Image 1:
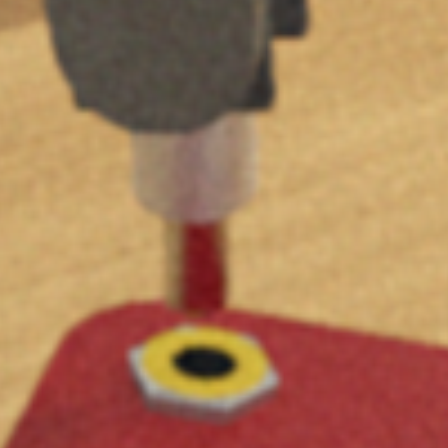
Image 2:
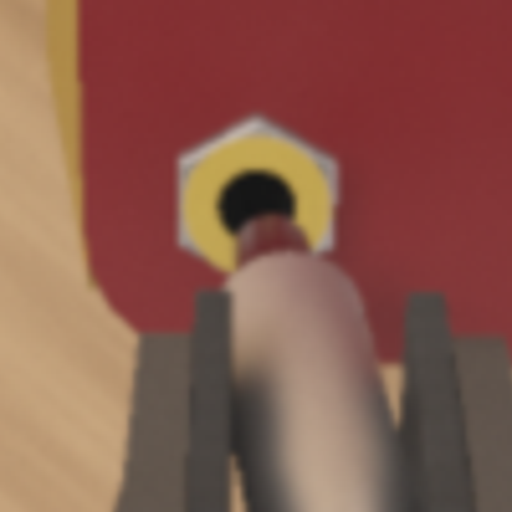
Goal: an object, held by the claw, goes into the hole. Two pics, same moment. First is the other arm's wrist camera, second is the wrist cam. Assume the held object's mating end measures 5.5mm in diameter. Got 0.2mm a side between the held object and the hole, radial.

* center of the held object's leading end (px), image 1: (198, 303)
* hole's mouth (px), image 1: (204, 363)
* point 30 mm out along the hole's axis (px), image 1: (233, 26)
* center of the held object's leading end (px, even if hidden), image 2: (270, 247)
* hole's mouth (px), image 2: (256, 207)
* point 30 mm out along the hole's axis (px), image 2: (259, 380)
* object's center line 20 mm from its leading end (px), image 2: (303, 387)
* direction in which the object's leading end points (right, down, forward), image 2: [-0.11, -0.53, 0.84]
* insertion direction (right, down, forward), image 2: [-0.03, -0.47, 0.88]
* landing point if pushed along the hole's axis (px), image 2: (269, 216)
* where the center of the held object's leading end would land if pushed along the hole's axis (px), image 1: (193, 367)
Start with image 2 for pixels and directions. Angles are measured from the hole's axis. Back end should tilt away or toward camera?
toward
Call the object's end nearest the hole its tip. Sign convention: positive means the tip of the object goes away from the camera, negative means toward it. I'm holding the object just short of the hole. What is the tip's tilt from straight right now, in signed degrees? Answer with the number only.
-5
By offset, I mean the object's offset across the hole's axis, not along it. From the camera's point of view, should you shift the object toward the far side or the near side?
The near side
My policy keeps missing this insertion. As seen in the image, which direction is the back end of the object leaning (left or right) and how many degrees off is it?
Right, 5 degrees
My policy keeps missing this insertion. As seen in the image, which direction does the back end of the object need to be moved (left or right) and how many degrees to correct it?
Left, 5 degrees
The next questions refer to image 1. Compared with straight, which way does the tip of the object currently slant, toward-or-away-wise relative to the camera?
Away from the camera
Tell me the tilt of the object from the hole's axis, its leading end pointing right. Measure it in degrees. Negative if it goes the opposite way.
+5
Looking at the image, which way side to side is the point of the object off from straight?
Right
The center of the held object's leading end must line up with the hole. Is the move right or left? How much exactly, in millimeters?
0.9 mm right
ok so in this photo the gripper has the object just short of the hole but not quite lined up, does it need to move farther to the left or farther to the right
farther to the right
